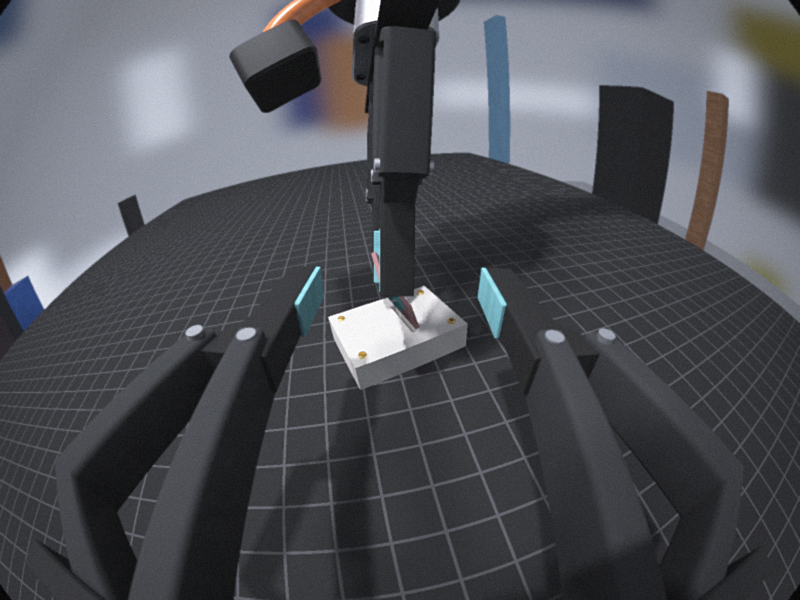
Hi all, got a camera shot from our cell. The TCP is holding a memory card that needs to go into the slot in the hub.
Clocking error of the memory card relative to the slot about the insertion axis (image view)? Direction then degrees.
CW 16.8 deg
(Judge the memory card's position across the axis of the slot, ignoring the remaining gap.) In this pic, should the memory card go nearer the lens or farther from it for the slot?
Farther
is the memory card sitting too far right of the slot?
yes
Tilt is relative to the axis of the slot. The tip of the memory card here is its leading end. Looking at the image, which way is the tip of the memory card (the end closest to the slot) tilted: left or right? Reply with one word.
right
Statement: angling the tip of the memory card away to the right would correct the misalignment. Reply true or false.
false
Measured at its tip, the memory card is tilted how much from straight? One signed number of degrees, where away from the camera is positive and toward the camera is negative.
+18.9°
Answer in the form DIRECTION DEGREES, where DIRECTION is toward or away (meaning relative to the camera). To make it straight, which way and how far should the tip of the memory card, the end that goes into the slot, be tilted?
toward 18.9
